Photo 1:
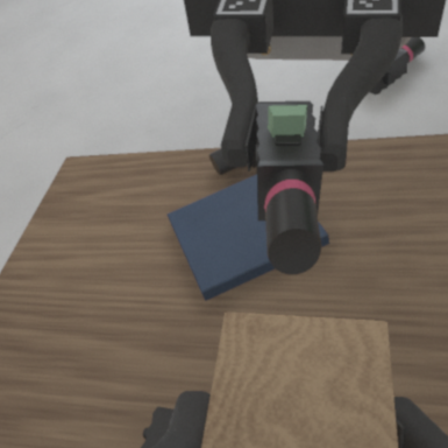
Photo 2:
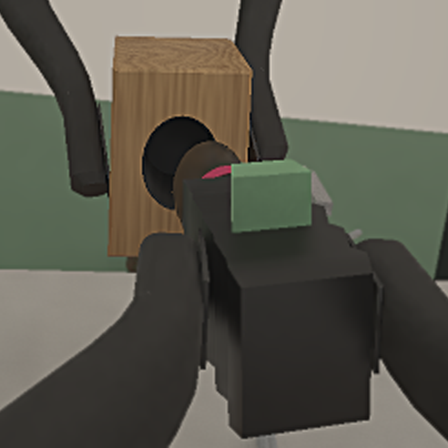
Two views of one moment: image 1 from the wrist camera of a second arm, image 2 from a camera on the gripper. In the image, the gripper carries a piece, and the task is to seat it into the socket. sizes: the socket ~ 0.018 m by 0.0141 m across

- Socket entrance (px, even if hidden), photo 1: [301, 370]
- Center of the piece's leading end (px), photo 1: [294, 252]
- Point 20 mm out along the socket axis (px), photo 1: [305, 286]
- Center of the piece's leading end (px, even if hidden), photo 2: [208, 187]
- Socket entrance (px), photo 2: [180, 163]
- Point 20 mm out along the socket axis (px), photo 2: [188, 204]
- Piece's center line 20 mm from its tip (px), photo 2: [240, 241]
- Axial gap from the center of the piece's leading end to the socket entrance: 25.2 mm
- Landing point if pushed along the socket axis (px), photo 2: [195, 138]
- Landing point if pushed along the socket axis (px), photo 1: [287, 355]
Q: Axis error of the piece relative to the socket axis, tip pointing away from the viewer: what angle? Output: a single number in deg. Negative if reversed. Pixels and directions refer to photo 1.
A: 0
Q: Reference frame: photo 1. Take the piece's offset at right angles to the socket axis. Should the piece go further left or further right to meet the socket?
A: right
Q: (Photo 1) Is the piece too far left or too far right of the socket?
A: left
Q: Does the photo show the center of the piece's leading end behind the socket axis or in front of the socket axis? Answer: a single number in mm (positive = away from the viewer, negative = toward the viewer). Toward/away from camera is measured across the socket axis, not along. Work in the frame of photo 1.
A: -5.0
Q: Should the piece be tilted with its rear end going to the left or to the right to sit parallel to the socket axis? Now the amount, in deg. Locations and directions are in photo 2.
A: 7° left
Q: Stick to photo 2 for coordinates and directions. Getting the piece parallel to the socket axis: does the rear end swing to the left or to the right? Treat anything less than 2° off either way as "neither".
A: Left
